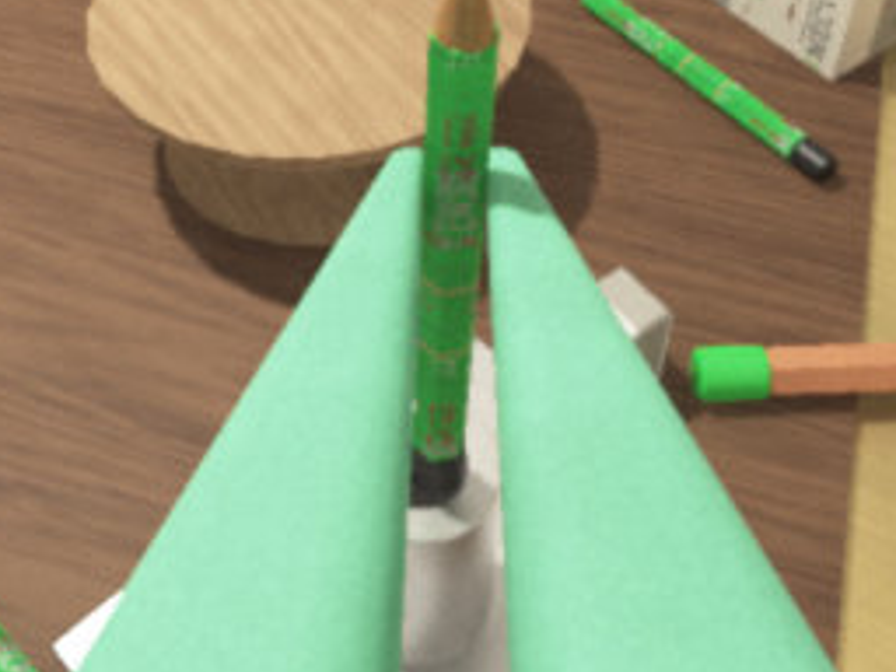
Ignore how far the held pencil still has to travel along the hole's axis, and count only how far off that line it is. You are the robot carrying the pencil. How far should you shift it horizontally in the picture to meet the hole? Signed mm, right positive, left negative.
-2.4 mm
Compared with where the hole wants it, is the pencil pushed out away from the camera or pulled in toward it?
Pulled in
